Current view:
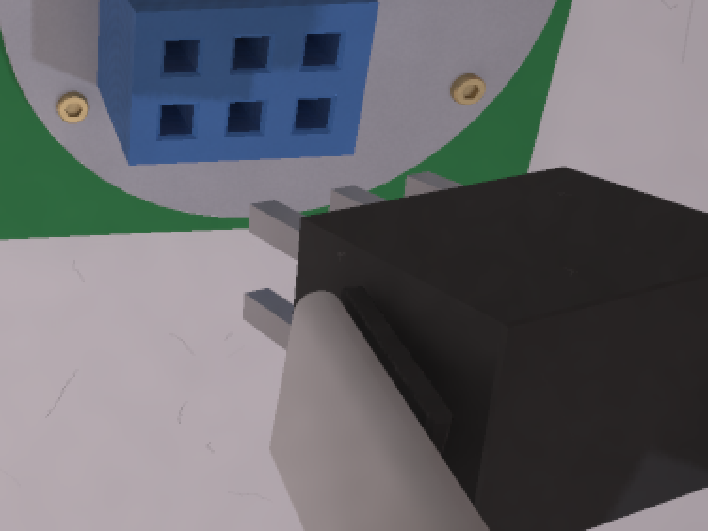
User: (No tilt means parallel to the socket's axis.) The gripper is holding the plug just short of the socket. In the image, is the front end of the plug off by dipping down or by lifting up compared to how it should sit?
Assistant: down
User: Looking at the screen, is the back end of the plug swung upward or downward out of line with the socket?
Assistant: upward
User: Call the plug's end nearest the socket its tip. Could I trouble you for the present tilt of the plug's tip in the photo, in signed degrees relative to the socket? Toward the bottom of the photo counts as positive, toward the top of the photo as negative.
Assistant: +9°
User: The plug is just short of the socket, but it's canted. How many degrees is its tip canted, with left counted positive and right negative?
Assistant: +18°
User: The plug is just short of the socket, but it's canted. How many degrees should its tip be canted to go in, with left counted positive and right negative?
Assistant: -18°
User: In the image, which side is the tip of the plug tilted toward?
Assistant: Left
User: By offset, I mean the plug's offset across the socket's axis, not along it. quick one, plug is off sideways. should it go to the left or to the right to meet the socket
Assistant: to the right
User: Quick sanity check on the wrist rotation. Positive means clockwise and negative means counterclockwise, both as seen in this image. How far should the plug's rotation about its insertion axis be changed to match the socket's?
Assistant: -2°
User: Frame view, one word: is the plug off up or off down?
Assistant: down
